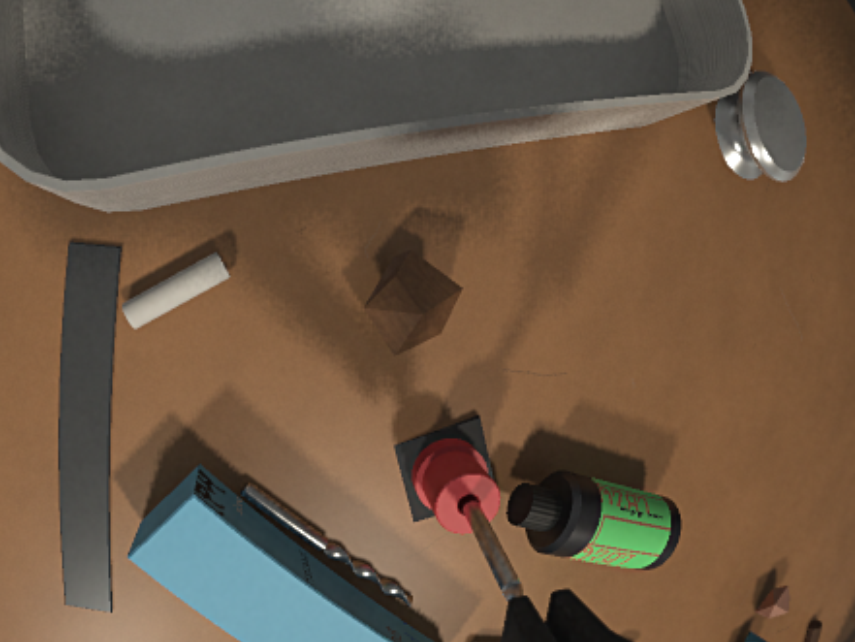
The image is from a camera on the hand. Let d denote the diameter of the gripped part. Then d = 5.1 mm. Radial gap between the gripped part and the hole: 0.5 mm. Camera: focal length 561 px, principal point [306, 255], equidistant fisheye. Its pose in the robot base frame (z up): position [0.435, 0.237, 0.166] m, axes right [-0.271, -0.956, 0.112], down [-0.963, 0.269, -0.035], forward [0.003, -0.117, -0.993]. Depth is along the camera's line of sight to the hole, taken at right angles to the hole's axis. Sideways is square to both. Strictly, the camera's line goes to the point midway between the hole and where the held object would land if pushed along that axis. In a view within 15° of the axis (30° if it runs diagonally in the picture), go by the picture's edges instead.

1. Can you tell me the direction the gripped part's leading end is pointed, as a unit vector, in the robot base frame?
[0.27, -0.11, -0.96]
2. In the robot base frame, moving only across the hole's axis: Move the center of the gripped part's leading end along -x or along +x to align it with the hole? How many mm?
+x, 0.5 mm
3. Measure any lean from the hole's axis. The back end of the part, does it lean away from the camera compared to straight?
Yes
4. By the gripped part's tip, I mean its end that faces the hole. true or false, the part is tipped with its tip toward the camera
true
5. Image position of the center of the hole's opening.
[468, 504]
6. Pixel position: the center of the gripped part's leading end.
[470, 506]
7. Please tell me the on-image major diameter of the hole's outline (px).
22 px
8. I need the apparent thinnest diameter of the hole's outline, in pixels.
18 px
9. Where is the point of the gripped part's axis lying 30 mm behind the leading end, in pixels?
[508, 581]
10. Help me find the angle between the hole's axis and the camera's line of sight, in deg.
30°
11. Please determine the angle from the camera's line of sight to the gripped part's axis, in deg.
46°
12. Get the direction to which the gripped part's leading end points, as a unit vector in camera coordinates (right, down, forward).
[-0.08, -0.26, 0.96]
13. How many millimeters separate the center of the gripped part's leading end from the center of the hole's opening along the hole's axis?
0.7 mm
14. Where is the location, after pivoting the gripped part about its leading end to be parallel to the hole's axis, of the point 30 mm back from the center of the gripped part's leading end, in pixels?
[504, 558]
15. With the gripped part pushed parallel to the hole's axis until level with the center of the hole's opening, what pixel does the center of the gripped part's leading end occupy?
[470, 505]
